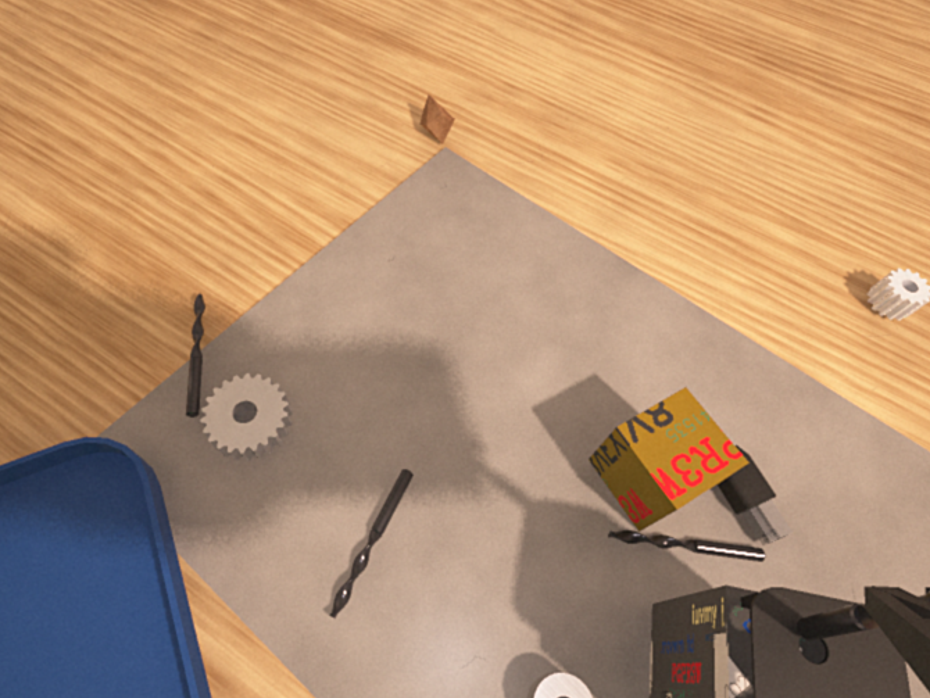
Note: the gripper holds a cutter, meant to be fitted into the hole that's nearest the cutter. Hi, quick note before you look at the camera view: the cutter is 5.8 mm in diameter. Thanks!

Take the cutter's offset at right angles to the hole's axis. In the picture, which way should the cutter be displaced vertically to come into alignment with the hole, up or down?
Down
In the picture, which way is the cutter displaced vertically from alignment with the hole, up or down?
Up
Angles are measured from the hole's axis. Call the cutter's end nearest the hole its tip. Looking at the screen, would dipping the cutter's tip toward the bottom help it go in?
No
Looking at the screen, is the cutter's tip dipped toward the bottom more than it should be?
Yes
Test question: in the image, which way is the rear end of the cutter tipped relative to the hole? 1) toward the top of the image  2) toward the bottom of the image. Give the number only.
1
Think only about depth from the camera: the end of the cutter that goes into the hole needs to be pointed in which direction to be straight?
Toward the camera
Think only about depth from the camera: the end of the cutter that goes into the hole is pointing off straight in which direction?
Away from the camera
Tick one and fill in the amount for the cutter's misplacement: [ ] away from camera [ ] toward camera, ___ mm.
Toward camera, 0.7 mm
